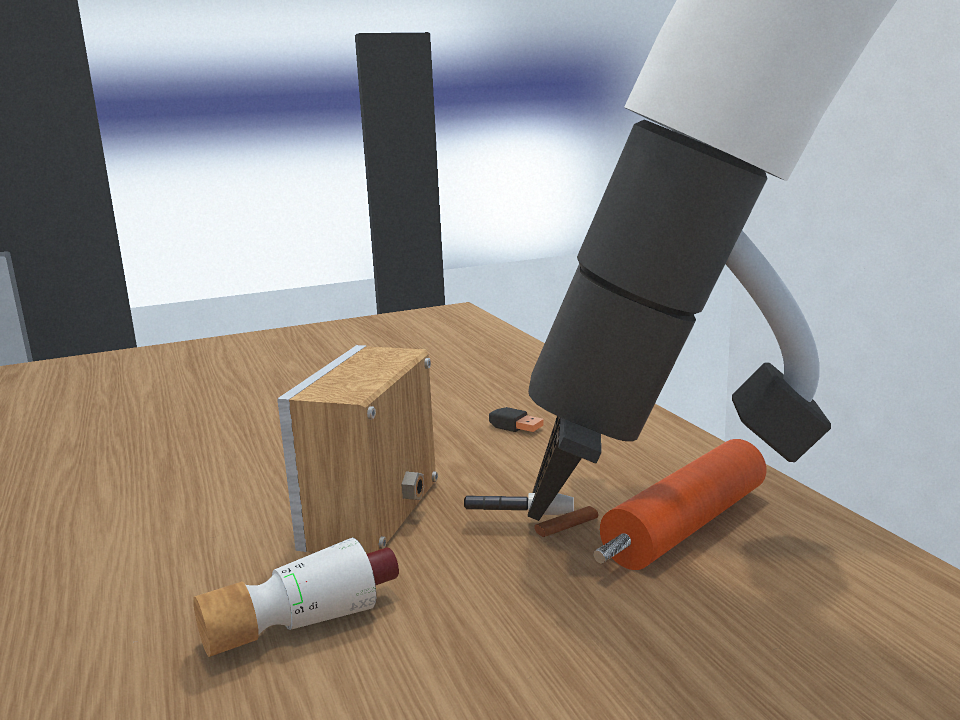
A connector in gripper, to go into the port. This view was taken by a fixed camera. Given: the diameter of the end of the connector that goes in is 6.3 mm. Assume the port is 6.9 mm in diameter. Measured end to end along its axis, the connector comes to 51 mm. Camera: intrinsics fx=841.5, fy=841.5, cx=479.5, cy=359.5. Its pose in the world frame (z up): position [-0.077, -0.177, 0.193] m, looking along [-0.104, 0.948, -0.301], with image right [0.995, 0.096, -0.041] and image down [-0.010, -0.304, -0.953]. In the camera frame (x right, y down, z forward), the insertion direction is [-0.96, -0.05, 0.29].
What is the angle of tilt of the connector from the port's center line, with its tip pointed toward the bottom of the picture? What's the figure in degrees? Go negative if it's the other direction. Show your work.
Tip at (464, 502)
50 mm back along its center line: (572, 504)
If it were straight, that would be at (570, 513)
The difference has a component of 9.1 px toward the top of the picture
At about 2.23 px/mm, that's 9.1 / 2.23 = 4.1 mm
Its back end leans asin(4.1 / 50) = 5° that way, so its tip points toward the bottom of the picture
Answer: 5
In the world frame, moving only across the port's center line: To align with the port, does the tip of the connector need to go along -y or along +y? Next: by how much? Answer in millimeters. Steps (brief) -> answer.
Move toward the bottom of the picture ≈ -5.2 mm, along [-0.09, -0.46, -0.88]
Move to the far side ≈ -2.4 mm, along [0.17, 0.87, -0.47]
y: -5.2 × -0.46 + -2.4 × 0.87 = 0.3 mm
Answer: 0.3 mm +y
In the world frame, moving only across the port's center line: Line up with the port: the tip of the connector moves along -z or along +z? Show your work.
Move toward the bottom of the picture ≈ -5.2 mm, along [-0.09, -0.46, -0.88]
Move to the far side ≈ -2.4 mm, along [0.17, 0.87, -0.47]
z: -5.2 × -0.88 + -2.4 × -0.47 = 5.7 mm
Answer: +z
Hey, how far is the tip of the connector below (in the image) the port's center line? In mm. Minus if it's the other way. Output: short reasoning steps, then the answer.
Tip at (464, 502), port at (419, 486)
Gap along the axis ≈ 22.1 mm
Pushed straight in, it lands at (420, 497)
Its miss has a component of 11.2 px toward the bottom of the picture
Scale that way ≈ 2.14 px/mm
Offset = 11.2 / 2.14 = 5.2 mm
Answer: 5.2
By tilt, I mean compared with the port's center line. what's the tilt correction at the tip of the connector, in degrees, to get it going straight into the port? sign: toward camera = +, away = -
-9°
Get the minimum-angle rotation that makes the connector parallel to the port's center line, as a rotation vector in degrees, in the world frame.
[0, 0, -10]
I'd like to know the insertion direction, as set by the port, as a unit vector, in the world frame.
[-0.98, 0.19, 0.00]
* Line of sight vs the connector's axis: 82 deg
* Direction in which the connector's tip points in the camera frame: [-0.99, 0.00, 0.12]
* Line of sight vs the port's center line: 70 deg
